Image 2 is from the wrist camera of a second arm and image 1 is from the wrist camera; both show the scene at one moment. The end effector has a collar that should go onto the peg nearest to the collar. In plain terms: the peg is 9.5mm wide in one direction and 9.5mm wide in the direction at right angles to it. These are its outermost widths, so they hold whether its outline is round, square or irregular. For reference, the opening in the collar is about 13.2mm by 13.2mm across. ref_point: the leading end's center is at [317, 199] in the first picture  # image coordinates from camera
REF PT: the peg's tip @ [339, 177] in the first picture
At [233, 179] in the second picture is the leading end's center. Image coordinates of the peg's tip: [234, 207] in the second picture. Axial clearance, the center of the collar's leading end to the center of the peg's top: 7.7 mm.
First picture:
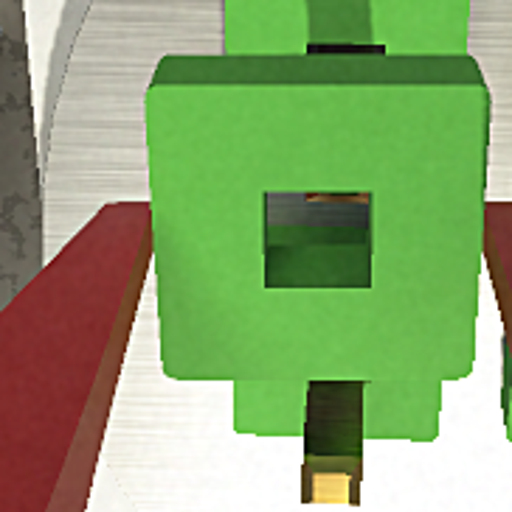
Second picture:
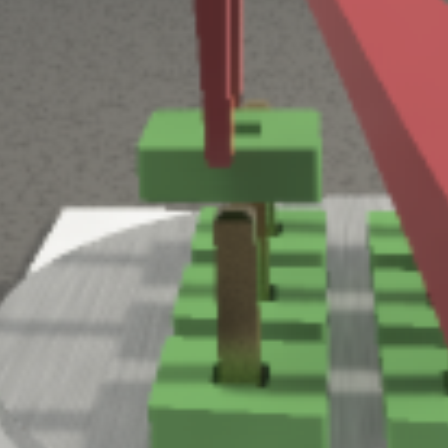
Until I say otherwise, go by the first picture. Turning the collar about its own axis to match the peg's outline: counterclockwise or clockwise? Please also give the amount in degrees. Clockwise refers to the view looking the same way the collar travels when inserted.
Clockwise, 1°

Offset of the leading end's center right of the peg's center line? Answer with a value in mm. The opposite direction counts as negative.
-3

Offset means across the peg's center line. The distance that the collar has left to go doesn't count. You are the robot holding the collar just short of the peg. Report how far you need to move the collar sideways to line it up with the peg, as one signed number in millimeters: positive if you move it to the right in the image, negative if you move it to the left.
+3 mm

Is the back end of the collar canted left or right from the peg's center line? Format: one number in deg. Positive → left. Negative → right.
-2

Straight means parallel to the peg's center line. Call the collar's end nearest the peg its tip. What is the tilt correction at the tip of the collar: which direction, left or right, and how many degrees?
Right, 2°
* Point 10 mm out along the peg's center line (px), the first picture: [337, 207]
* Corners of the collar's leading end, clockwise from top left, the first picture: [156, 53], [479, 53], [462, 331], [172, 331]
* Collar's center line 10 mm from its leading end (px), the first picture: [317, 232]
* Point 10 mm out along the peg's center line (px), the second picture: [233, 167]
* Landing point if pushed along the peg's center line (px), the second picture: [234, 211]
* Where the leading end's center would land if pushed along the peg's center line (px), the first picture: [320, 177]

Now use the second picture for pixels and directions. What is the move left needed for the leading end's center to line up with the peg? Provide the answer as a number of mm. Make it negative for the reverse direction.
0
